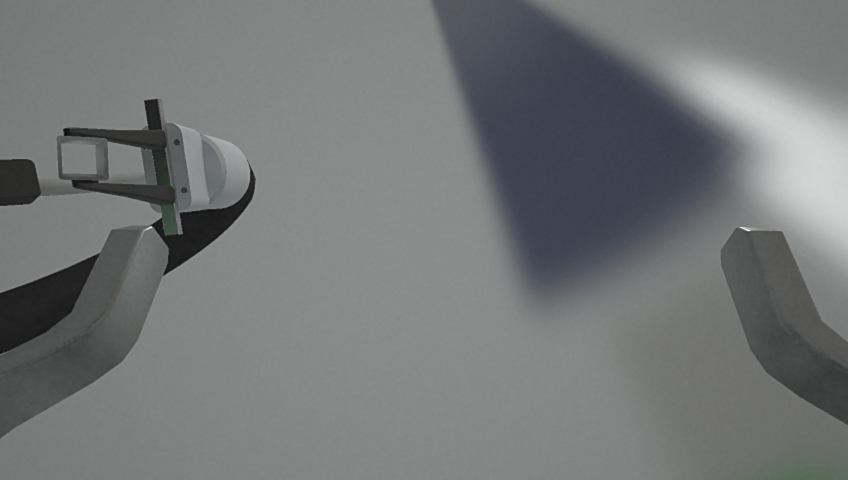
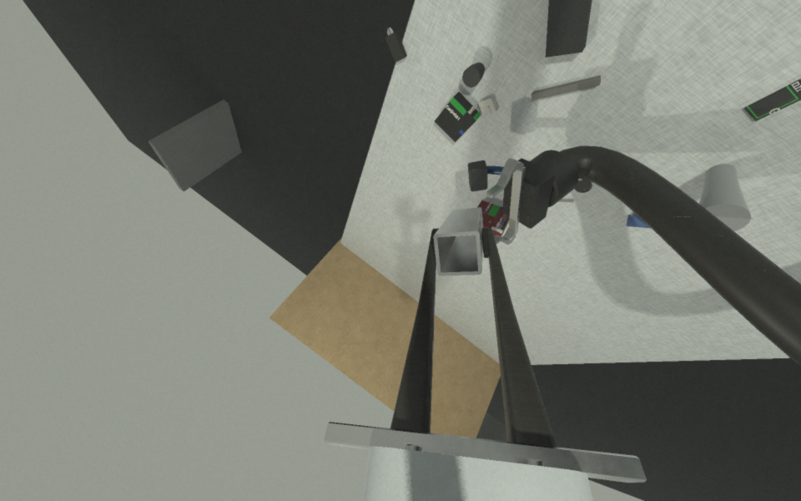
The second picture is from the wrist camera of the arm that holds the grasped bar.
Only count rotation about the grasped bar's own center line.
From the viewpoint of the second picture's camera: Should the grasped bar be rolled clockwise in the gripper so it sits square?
yes
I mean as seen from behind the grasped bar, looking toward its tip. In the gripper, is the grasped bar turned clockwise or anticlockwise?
anticlockwise
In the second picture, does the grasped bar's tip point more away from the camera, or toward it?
away
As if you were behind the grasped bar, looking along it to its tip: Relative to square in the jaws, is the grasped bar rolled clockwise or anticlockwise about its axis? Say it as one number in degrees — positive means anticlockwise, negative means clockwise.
6
